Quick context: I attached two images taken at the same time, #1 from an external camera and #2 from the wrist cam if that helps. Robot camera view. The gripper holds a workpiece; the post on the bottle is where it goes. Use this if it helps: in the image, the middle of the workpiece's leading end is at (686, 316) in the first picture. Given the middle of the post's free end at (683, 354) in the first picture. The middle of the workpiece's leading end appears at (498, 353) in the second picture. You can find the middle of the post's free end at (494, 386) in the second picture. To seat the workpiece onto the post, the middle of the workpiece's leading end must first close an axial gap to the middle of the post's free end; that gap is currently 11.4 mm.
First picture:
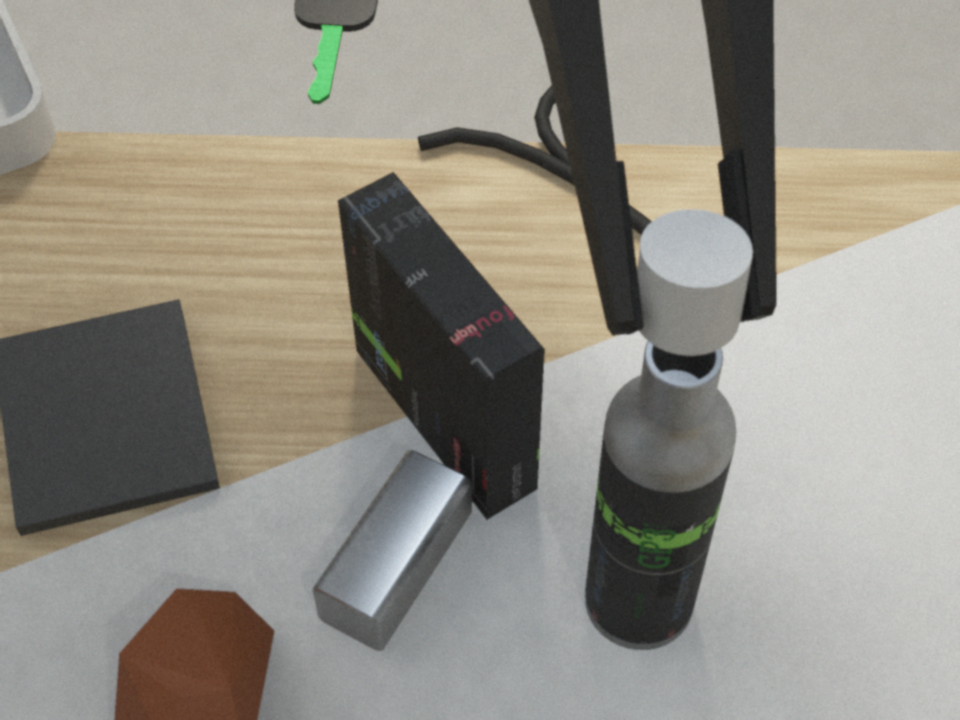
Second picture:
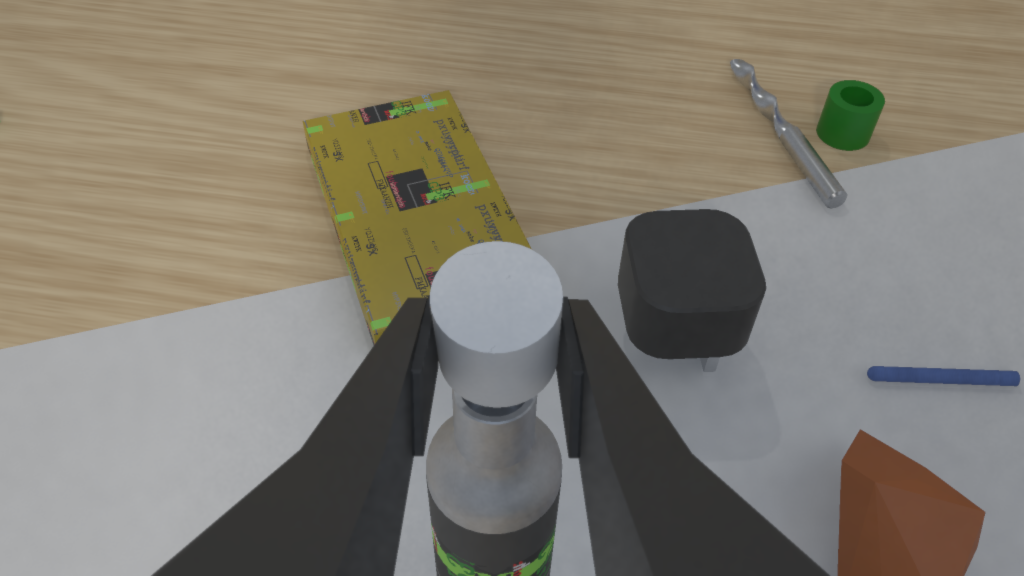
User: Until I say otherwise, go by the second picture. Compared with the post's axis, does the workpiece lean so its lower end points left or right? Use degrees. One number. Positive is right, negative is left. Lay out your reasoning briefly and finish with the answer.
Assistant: Lower end at (498, 353)
10 mm back along its center line: (497, 323)
If it were straight, that would be at (498, 317)
The difference has a component of 1.4 px left
At about 6.19 px/mm, that's 1.4 / 6.19 = 0.2 mm
Its top leans asin(0.2 / 10) = 1° that way, so its lower end points right
Answer: +1

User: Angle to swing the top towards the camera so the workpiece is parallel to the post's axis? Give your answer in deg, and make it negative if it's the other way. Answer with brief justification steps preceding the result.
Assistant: Lower end at (498, 353)
10 mm back along its center line: (497, 323)
If it were straight, that would be at (498, 317)
The difference has a component of 6.2 px towards the camera
At about 4.84 px/mm, that's 6.2 / 4.84 = 1.3 mm
Its top leans asin(1.3 / 10) = 7° that way, so its lower end points away from the camera
Answer: -7

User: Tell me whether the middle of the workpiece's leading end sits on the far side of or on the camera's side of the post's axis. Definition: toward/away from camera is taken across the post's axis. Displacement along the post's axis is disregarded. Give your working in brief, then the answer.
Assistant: The second picture: lower end at (498, 353), post at (494, 386)
The first picture: lower end at (686, 316), post at (683, 354)
Let g be the gap along the axis, d the offset away from the second picture's camera, and s the offset to the right in the second picture
s ≈ 0.6 mm
In the second picture it looks 5.5 mm out along the axis: 0.57 g + 0.82 d = 5.5
In the first picture it looks 7.2 mm out along the axis: 0.57 g - 0.77 d - 0.28 s = 7.2
Solving: g = 11.3 mm, d = -1.2 mm
Answer: camera's side
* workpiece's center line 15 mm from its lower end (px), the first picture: (694, 261)
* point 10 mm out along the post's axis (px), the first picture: (689, 325)
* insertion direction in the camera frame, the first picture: [0.01, 0.56, 0.83]
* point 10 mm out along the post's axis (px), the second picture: (494, 353)
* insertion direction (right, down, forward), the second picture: [-0.01, 0.66, 0.75]
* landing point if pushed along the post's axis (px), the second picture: (497, 391)
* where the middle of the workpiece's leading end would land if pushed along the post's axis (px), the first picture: (680, 350)
